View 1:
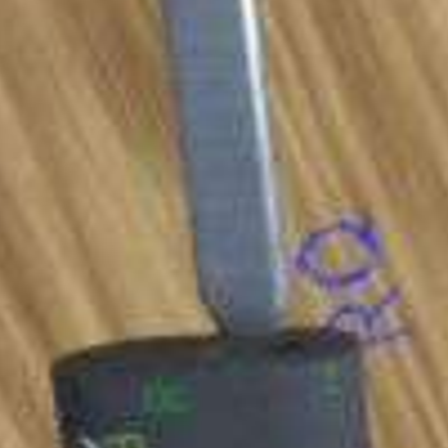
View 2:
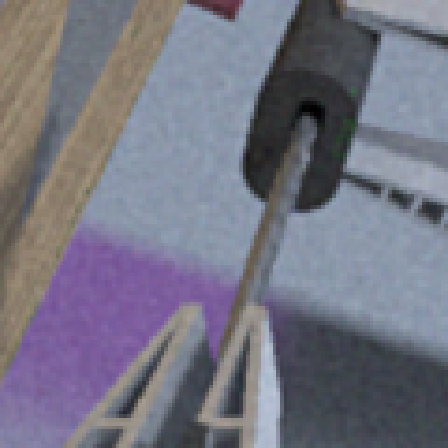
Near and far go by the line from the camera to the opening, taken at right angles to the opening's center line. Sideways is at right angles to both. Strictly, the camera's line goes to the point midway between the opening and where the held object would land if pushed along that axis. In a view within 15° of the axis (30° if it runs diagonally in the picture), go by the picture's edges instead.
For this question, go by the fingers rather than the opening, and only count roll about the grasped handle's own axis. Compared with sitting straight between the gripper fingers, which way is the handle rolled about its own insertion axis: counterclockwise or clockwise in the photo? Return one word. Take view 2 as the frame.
clockwise
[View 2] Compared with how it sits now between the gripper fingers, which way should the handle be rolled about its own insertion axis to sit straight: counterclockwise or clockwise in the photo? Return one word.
counterclockwise
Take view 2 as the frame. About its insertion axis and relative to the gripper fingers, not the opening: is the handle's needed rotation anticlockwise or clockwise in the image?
anticlockwise
